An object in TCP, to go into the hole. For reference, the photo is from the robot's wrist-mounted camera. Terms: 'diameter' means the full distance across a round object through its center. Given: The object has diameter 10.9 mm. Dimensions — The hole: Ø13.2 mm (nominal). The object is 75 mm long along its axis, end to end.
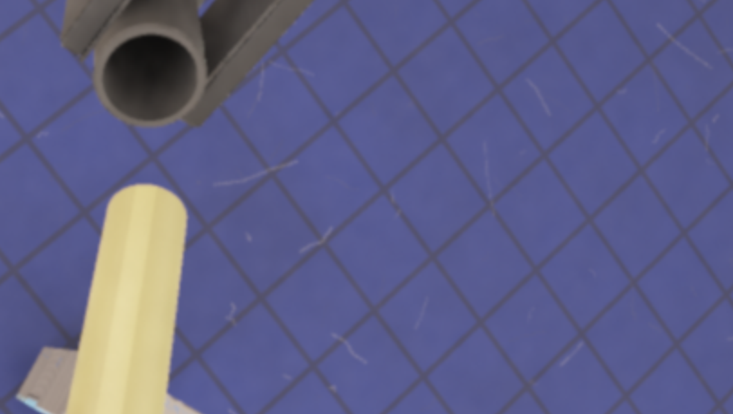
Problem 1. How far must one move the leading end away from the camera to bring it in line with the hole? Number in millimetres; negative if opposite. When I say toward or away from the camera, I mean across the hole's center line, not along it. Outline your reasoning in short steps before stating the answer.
Leading end at (146, 216), hole at (150, 78)
Gap along the axis ≈ 12.7 mm
Pushed straight in, it lands at (145, 167)
Its miss has a component of 87.9 px further from the camera
Scale that way ≈ 6.21 px/mm
Offset = 87.9 / 6.21 = 14.2 mm
So: -14.2
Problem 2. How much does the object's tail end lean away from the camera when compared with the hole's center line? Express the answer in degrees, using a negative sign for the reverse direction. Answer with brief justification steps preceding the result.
Leading end at (146, 216)
30 mm back along its center line: (119, 383)
If it were straight, that would be at (151, 365)
The difference has a component of 19.1 px further from the camera
At about 6.33 px/mm, that's 19.1 / 6.33 = 3.0 mm
Its tail end leans asin(3.0 / 30) = 6° that way, so its leading end points nearer to the camera
So: 6
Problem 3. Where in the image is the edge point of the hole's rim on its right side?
(198, 76)
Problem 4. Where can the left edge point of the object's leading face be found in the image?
(107, 214)
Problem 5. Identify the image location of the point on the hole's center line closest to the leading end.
(152, 124)
